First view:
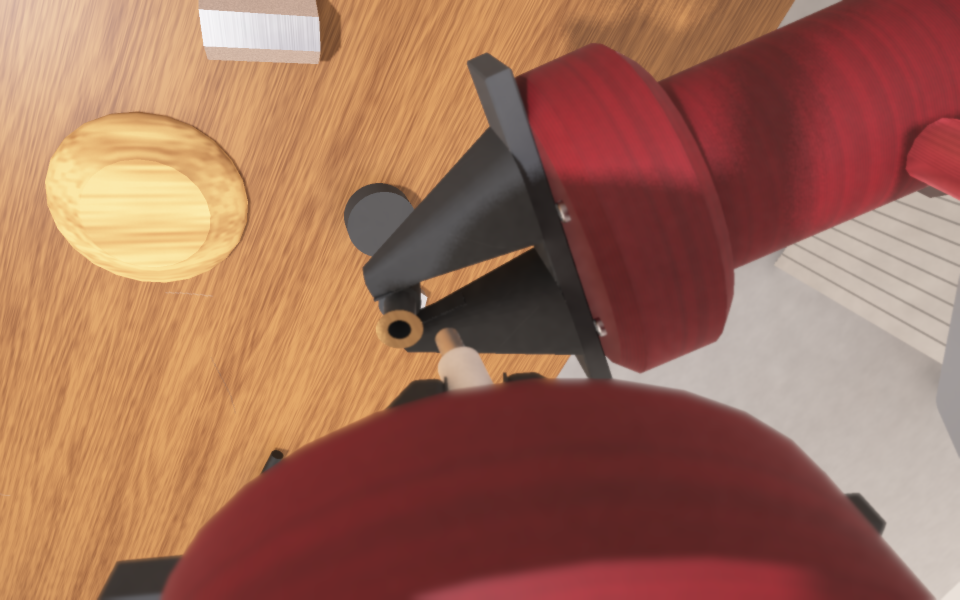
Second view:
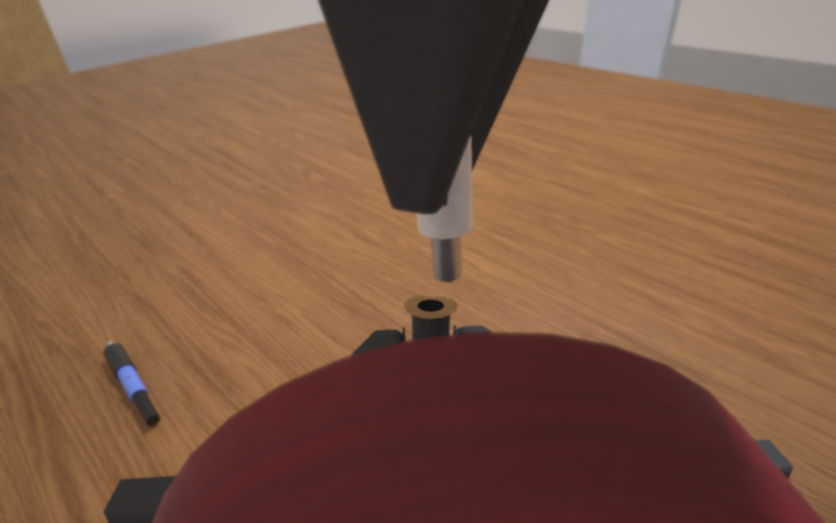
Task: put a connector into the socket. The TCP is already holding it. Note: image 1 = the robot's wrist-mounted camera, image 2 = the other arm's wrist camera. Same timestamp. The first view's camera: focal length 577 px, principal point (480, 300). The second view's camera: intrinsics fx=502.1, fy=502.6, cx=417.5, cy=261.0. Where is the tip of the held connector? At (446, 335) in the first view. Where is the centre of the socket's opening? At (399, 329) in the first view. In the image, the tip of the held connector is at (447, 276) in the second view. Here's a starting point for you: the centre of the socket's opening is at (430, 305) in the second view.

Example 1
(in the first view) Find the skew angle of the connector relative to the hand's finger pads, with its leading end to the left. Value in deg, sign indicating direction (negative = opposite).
11

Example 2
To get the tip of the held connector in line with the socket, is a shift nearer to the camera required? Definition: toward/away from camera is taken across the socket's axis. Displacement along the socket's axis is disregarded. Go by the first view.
No

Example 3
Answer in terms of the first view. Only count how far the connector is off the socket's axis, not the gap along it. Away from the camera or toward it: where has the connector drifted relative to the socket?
Toward it

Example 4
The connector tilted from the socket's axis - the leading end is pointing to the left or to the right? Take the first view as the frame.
Left

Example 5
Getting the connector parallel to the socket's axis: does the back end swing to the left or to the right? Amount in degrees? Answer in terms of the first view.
11° left
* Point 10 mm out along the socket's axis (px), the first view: (399, 354)
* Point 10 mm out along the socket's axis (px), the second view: (430, 263)
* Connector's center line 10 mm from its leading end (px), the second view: (445, 230)
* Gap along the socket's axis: 13 mm
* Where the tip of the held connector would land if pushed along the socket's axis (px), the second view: (446, 335)
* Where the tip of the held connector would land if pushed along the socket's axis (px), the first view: (443, 305)
